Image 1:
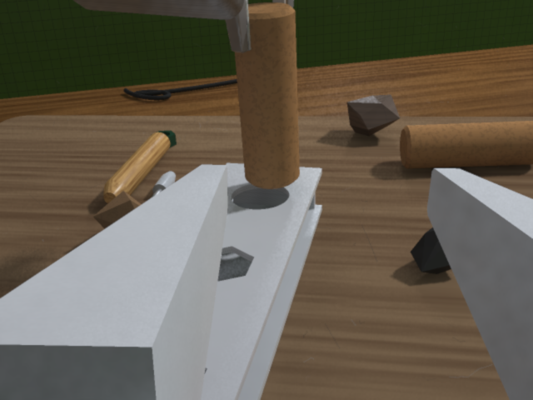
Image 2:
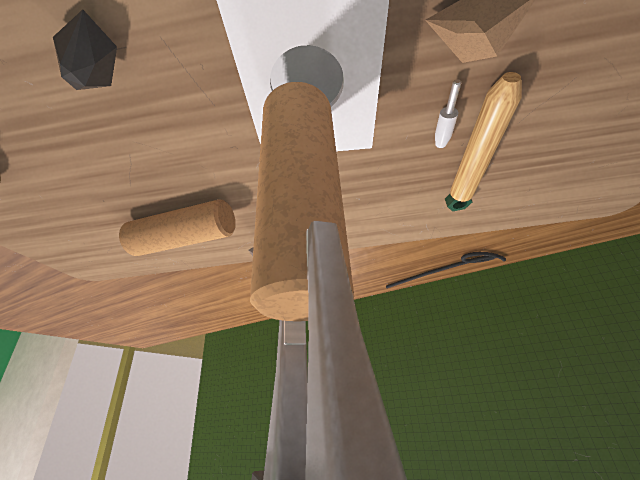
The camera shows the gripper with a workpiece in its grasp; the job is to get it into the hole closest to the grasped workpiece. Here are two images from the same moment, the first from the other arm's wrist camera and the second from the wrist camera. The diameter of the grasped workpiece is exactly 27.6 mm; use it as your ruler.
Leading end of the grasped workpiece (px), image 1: (272, 177)
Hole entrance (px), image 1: (260, 195)
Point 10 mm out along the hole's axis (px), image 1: (259, 177)
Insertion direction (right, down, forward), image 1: [0.05, 0.89, 0.46]
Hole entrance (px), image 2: (307, 84)
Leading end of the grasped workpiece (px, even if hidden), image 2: (297, 111)
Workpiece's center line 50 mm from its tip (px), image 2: (300, 208)
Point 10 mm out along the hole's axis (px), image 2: (308, 100)
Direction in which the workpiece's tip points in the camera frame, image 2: [-0.06, -0.85, 0.53]
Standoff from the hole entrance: 7 mm
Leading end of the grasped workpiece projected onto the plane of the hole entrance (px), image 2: (297, 101)
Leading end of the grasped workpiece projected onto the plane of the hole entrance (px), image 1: (273, 189)
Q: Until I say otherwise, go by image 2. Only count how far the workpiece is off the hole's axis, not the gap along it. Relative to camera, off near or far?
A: Far
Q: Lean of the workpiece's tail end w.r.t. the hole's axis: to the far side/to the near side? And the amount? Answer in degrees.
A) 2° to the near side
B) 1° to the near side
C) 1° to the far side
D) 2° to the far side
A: A
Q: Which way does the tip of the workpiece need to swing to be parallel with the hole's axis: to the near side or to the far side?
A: Near side
